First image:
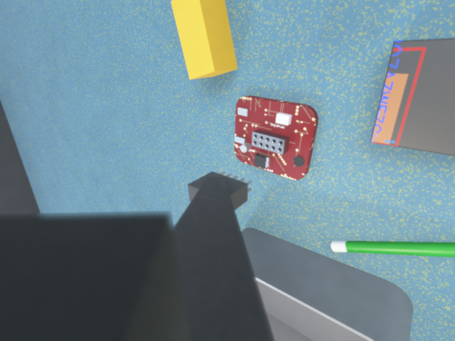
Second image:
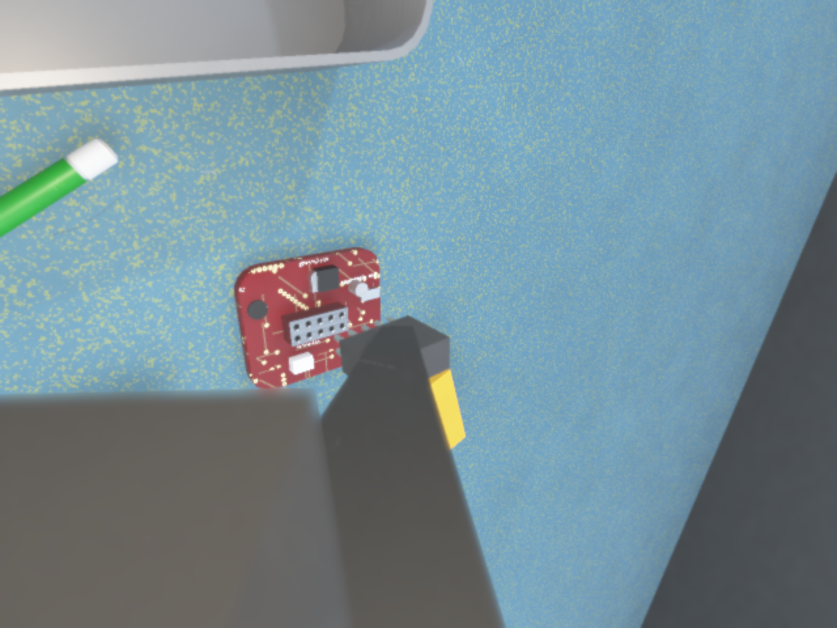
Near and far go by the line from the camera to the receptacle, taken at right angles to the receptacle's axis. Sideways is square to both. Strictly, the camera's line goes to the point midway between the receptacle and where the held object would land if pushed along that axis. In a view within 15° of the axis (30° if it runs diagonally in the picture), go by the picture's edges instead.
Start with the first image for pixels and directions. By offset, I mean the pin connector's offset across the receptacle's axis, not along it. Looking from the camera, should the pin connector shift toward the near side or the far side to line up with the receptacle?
Near side
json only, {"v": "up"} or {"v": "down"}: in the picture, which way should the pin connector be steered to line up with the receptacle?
{"v": "up"}
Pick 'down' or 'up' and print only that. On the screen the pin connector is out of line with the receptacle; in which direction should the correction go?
up
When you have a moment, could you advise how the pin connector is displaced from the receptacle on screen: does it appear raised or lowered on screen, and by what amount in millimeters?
Lowered, 11.5 mm
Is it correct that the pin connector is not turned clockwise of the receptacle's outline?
Yes
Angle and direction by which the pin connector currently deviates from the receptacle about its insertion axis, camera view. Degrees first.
3° counterclockwise
